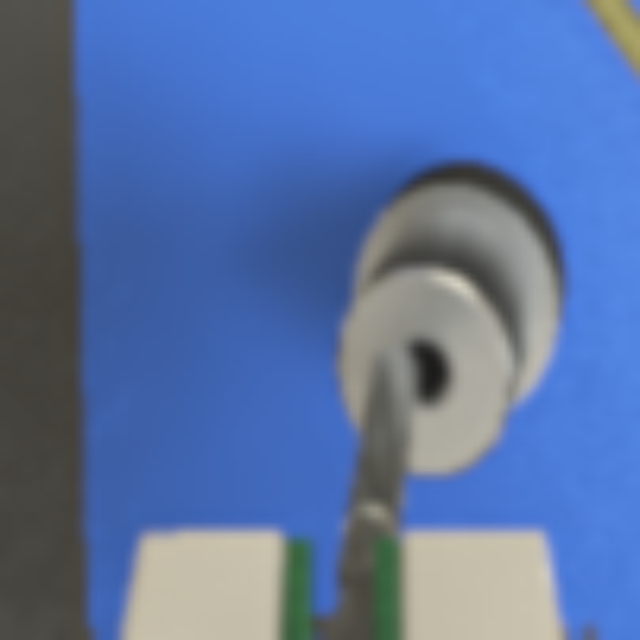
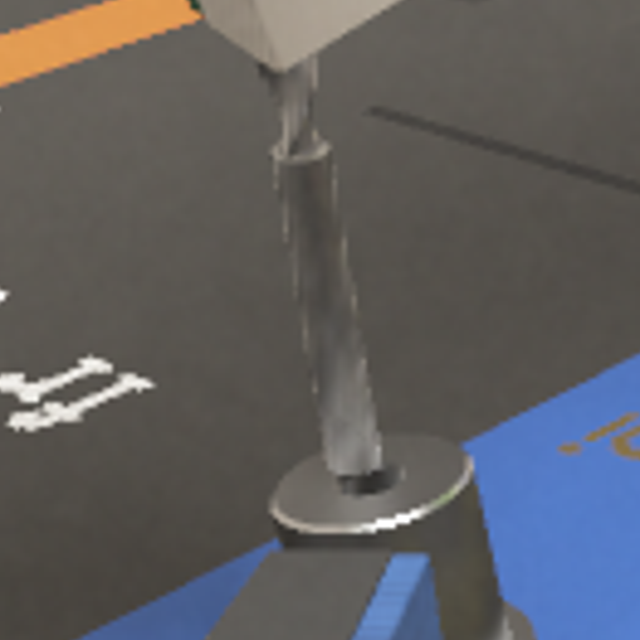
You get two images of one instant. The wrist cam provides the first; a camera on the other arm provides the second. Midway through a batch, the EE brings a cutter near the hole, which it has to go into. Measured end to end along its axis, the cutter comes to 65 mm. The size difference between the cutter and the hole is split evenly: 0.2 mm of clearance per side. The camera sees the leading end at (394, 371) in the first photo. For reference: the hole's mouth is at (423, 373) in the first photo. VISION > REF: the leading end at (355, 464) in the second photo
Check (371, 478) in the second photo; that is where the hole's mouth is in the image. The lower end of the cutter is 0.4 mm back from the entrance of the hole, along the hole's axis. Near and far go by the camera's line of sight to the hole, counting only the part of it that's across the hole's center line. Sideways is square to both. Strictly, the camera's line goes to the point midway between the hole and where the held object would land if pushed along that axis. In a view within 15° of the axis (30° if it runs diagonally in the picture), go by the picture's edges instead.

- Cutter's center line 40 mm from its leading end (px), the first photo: (358, 625)
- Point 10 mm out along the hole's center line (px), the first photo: (401, 423)
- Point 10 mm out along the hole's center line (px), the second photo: (344, 368)
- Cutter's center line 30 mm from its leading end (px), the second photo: (298, 134)
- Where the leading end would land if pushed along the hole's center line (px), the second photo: (356, 469)
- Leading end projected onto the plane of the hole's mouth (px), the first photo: (395, 369)

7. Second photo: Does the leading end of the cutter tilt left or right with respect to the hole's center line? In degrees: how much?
Left, 3°

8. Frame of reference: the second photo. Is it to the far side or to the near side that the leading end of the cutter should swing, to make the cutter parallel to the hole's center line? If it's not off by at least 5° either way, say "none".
Near side

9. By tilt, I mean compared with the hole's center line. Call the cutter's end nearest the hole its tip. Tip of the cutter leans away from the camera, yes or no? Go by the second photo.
Yes

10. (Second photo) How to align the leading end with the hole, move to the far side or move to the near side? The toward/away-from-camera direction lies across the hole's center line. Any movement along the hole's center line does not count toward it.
Near side

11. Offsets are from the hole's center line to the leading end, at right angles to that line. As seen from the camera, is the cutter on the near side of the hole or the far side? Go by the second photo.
far

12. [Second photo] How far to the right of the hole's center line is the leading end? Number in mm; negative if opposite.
-1.0
